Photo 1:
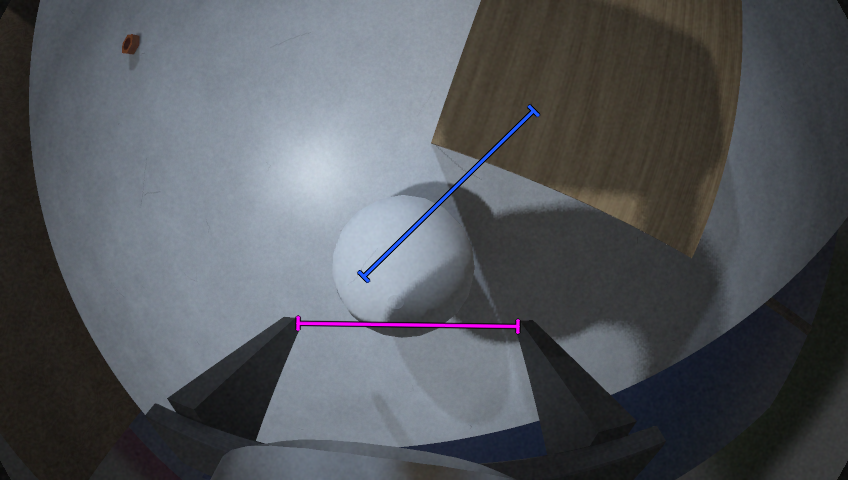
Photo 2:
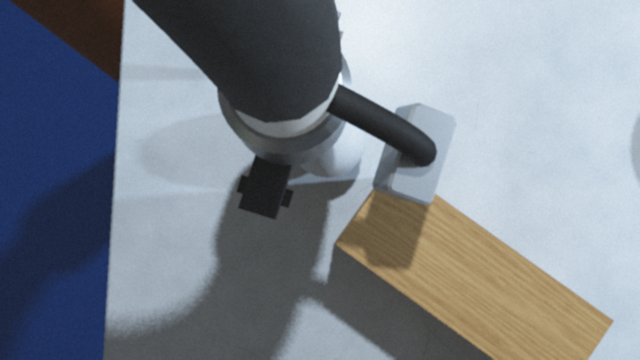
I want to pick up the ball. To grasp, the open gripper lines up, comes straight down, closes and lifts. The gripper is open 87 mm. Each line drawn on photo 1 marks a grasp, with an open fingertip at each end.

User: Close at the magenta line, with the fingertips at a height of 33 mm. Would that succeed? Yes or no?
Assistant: No
